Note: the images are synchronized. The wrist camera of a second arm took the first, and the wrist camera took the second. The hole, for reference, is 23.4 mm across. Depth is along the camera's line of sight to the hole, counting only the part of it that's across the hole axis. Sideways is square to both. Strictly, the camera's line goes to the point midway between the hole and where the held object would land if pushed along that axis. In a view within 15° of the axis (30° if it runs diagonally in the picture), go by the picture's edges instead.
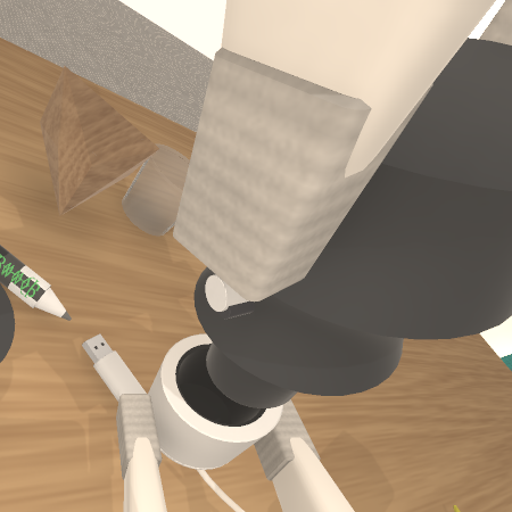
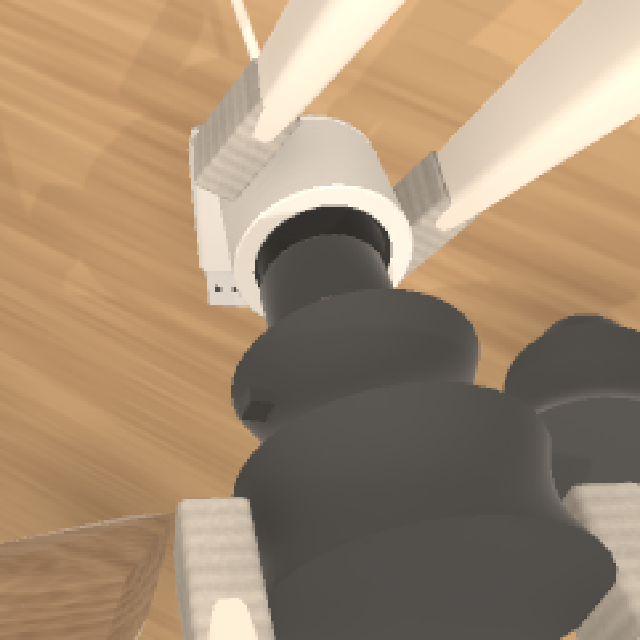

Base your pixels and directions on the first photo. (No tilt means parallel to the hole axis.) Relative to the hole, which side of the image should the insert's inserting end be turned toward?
Left
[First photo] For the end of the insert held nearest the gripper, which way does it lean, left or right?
left
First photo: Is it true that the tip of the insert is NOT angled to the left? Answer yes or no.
yes
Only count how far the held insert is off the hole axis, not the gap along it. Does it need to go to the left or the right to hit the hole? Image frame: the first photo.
left
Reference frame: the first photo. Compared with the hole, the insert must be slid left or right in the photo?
Left
